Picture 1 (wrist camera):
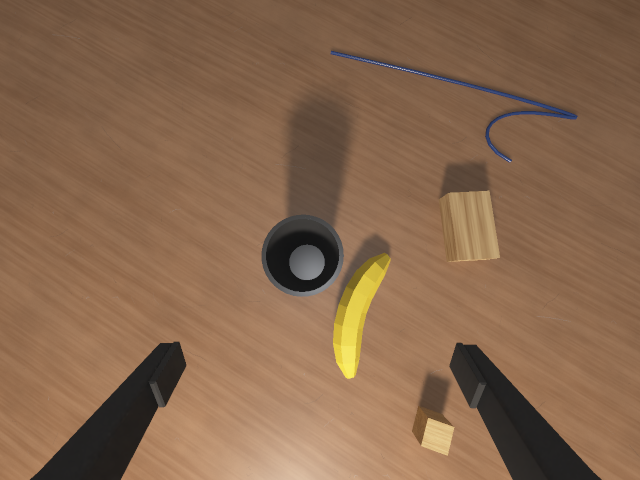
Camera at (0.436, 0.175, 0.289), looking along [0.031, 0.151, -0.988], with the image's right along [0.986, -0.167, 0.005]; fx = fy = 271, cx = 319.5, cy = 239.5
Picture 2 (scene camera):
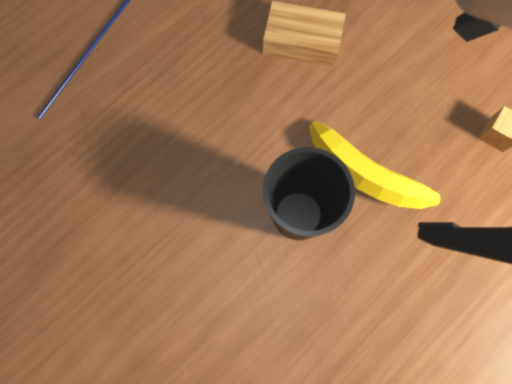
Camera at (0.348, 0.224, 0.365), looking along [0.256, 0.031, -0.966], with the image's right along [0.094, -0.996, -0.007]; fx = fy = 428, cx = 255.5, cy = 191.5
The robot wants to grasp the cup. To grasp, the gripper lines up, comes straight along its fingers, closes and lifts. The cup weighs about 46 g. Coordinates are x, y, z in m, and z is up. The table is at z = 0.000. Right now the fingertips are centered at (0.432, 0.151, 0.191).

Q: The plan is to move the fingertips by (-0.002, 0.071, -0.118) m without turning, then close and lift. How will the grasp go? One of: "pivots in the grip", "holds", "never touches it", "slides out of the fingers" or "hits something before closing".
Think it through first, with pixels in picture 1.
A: Open fingertips: (244, 226) and (358, 226)
Their height above the table: 0.073 m
Way in: clear.
The fingers overlap it by 0.015 m from their tips.
Width at the pads: 0.056 m
Once gripped, the pads press on it about 20° from head-on.
Weight: about 46 g
Center of mass: (305, 259)
The pads can hold that.
Answer: holds

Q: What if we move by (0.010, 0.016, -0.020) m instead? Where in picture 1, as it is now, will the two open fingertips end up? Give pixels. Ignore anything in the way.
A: (225, 298) and (442, 299)

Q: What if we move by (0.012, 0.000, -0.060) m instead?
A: (257, 321) and (421, 322)
